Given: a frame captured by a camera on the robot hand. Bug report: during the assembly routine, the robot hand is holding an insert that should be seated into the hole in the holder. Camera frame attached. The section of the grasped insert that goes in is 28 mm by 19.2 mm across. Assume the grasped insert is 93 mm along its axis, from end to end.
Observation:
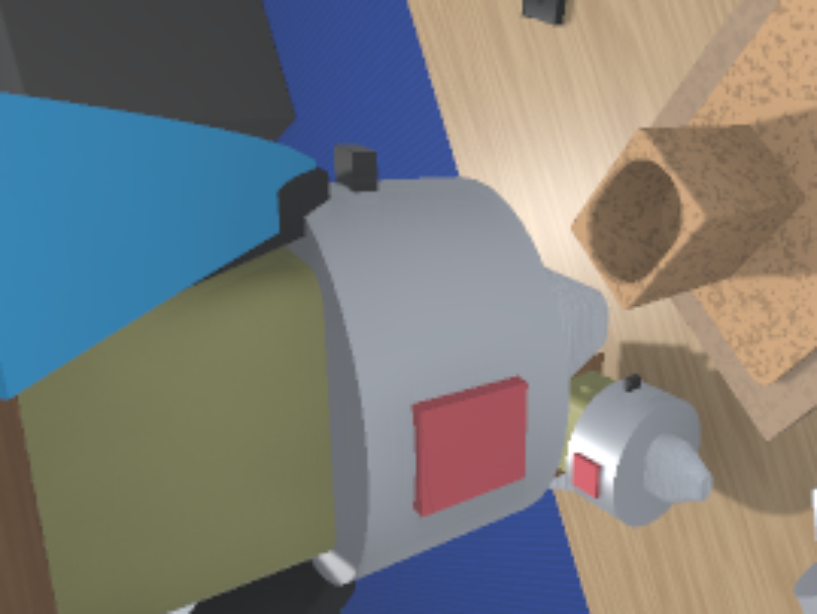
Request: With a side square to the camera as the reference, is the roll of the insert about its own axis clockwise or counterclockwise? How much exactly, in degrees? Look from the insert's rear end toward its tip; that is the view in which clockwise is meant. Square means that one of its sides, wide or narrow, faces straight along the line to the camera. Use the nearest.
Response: 26 degrees clockwise

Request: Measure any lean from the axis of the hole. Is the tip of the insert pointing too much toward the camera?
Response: Yes

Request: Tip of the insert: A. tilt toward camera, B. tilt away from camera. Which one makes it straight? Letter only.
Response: B

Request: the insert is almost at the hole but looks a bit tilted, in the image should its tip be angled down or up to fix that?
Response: its tip should be angled up.

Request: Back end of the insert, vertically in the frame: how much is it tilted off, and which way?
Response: 3°, up

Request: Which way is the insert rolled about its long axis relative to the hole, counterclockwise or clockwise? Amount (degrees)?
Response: 38 degrees counterclockwise

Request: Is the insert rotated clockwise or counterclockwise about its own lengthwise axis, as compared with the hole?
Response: Counterclockwise
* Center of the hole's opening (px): (631, 223)
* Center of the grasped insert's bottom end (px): (595, 318)
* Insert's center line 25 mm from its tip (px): (479, 343)
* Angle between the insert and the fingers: 45 degrees

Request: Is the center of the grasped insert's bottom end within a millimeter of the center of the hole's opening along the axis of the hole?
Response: No
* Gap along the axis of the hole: 19.1 mm
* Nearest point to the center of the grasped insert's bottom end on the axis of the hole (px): (565, 234)
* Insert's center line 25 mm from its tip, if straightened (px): (488, 351)
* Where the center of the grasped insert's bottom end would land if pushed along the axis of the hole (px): (659, 298)
